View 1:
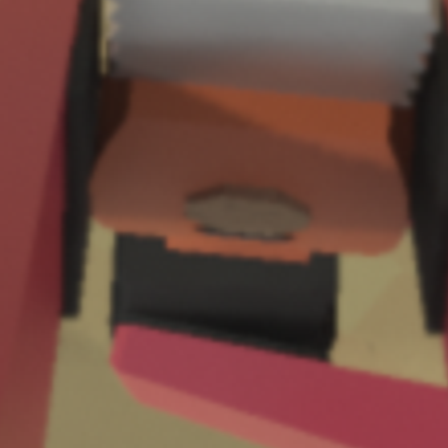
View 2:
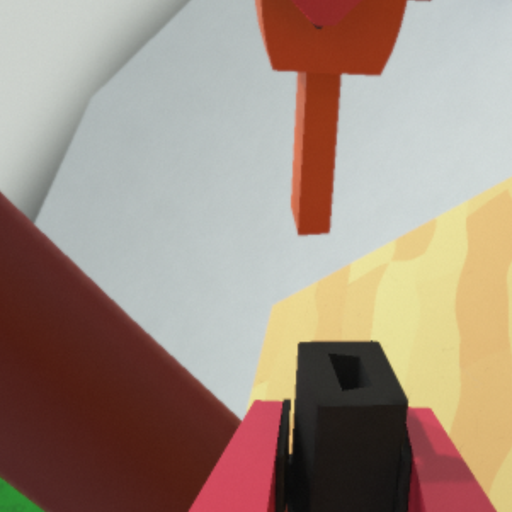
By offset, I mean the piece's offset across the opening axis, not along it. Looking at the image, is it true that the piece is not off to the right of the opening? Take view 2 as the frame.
Yes

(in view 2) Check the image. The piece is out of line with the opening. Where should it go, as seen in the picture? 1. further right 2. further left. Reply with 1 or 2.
1

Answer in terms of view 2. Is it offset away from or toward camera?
Toward

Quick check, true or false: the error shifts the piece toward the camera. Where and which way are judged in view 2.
True

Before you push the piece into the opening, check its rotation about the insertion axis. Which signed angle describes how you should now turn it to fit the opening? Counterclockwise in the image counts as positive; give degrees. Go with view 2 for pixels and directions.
+3°
